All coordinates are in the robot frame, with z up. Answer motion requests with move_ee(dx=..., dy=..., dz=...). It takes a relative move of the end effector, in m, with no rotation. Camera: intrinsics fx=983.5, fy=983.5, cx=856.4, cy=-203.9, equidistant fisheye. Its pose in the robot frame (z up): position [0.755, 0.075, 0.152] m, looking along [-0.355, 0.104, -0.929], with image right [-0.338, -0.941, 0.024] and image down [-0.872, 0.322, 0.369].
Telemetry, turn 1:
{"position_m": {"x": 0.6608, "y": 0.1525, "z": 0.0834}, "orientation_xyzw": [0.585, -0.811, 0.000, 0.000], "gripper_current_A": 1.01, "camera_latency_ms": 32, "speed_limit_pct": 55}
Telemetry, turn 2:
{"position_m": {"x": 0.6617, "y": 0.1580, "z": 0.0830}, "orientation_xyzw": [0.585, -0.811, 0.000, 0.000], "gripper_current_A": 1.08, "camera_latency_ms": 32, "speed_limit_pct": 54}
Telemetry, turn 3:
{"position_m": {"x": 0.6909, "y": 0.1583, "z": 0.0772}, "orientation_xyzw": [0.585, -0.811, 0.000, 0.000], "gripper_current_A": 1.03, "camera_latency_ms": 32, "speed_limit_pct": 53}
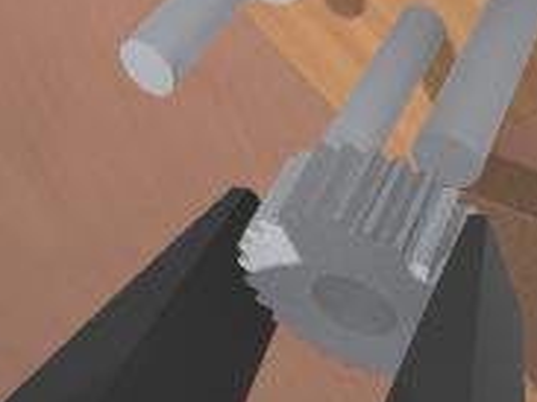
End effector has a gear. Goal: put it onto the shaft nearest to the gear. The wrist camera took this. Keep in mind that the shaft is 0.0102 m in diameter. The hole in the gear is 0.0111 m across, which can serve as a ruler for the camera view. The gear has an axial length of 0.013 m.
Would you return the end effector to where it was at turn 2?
move_ee(dx=-0.0292, dy=-0.0003, dz=0.0058)

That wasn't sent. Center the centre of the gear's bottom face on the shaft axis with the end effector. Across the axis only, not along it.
move_ee(dx=-0.0029, dy=-0.0013, dz=0.0000)

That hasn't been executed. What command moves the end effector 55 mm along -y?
move_ee(dx=0.0000, dy=-0.0550, dz=0.0000)
